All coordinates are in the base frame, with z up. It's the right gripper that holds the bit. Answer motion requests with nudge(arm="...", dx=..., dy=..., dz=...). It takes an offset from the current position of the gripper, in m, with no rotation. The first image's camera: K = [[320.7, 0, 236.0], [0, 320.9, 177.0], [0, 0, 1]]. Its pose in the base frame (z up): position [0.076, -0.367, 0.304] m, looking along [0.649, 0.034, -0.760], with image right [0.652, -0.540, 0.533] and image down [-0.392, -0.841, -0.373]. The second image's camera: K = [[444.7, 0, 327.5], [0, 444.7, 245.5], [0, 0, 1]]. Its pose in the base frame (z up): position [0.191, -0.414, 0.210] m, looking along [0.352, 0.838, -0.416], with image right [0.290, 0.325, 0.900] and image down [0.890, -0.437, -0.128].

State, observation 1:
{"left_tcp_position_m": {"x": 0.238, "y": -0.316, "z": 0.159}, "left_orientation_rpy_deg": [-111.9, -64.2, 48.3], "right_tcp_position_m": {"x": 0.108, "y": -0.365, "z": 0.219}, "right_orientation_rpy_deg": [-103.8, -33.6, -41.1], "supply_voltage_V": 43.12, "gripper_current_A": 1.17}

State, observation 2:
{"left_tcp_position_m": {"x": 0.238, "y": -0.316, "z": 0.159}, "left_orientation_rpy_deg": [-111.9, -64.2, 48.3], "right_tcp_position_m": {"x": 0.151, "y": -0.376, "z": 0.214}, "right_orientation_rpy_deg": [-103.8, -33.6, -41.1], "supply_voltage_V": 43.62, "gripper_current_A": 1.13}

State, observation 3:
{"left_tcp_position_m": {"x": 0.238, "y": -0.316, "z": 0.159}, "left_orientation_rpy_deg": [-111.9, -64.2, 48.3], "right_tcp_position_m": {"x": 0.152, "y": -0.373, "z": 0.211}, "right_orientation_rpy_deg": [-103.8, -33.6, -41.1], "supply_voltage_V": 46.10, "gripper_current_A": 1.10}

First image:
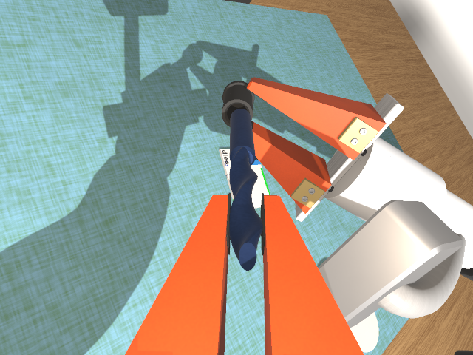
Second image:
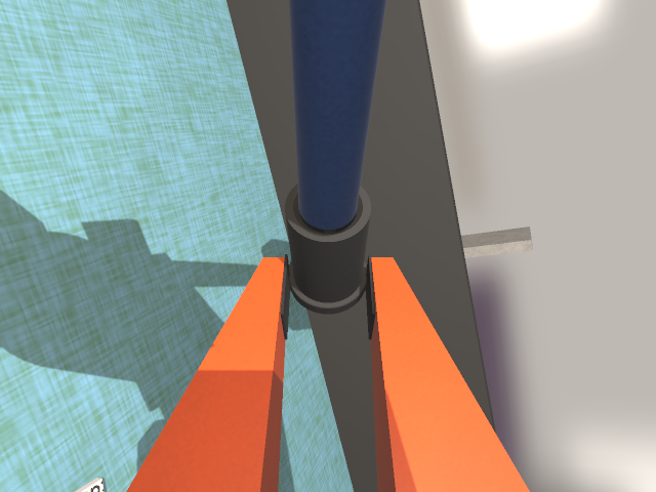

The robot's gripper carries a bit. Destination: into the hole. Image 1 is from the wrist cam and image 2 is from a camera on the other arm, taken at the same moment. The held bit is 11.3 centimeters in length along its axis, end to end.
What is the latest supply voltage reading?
46.10 V
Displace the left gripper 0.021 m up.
nudge(arm="left", dx=0.000, dy=0.000, dz=0.021)
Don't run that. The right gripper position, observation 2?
{"x": 0.151, "y": -0.376, "z": 0.214}
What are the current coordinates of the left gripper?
{"x": 0.238, "y": -0.316, "z": 0.159}
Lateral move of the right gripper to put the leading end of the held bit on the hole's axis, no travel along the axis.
nudge(arm="right", dx=-0.001, dy=0.002, dz=0.000)
